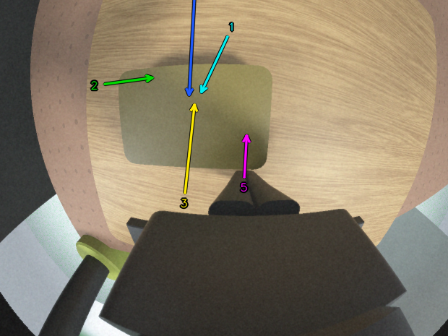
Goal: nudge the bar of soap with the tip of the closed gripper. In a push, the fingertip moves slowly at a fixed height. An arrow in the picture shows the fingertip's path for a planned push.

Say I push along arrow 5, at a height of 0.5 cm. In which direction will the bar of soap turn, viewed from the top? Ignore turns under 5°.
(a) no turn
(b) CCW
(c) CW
b
